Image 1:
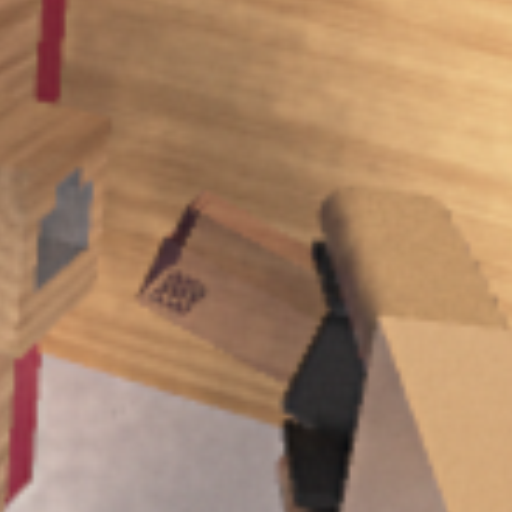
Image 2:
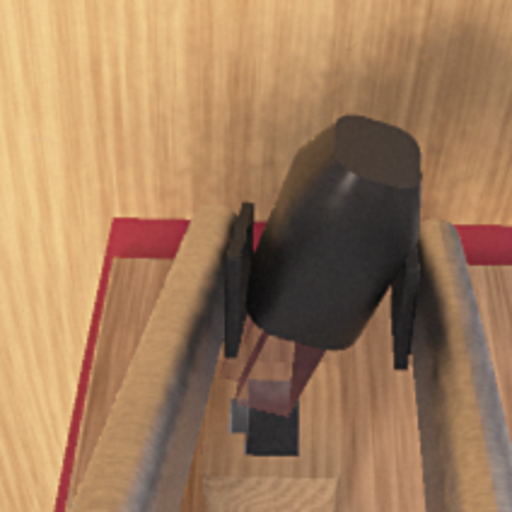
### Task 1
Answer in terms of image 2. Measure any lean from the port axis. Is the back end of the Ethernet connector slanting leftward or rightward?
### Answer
It slants rightward.
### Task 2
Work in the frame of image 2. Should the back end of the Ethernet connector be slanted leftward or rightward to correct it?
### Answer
It should be slanted leftward.
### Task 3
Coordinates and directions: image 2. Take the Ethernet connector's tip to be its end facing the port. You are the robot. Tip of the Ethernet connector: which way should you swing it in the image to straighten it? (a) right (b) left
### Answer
a
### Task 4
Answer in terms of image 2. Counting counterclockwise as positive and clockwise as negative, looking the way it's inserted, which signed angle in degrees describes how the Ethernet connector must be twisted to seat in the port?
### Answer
3.8°
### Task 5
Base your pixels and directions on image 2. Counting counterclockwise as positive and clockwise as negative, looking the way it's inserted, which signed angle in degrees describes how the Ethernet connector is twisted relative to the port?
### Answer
-3.8°
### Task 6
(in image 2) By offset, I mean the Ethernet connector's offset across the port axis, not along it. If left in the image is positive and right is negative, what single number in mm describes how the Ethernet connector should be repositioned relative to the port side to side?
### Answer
-1.0 mm
